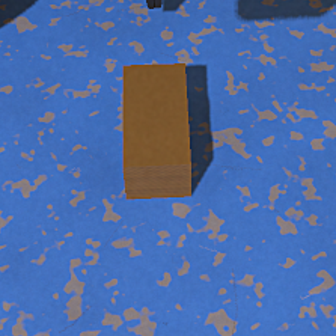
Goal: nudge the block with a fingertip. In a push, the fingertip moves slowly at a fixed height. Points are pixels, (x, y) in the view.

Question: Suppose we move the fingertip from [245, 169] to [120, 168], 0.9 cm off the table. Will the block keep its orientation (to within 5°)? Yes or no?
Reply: No
